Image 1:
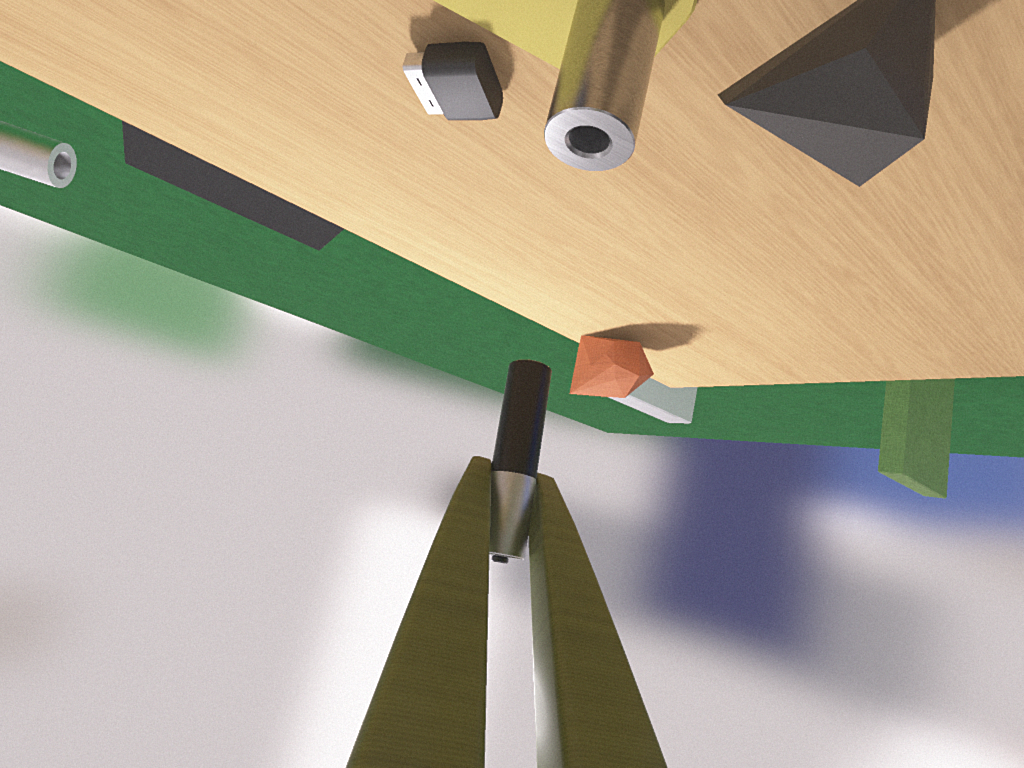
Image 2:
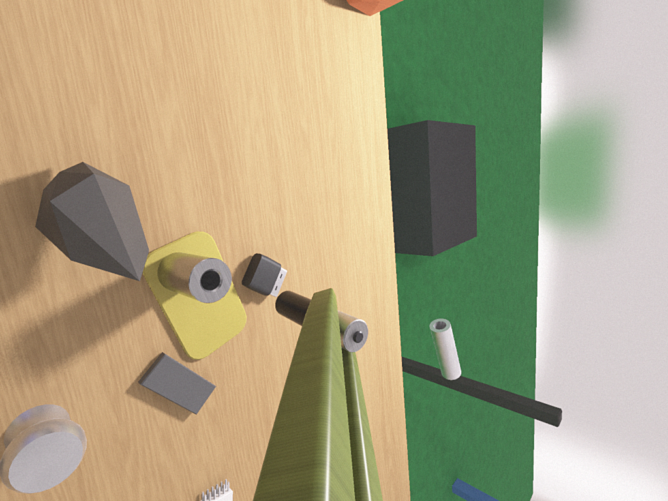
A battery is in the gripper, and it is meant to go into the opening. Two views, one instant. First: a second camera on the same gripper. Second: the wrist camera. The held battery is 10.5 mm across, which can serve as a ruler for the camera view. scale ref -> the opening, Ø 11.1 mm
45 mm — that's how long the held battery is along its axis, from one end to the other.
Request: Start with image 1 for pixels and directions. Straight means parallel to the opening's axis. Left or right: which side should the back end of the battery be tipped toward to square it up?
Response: Left
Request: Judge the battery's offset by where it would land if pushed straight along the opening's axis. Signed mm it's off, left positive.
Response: 1.1 mm
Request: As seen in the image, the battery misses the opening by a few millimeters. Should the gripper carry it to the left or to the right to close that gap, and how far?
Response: To the right, 1.1 mm
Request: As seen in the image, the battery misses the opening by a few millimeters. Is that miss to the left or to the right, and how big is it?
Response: To the left, 1.1 mm
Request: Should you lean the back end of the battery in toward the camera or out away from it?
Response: away
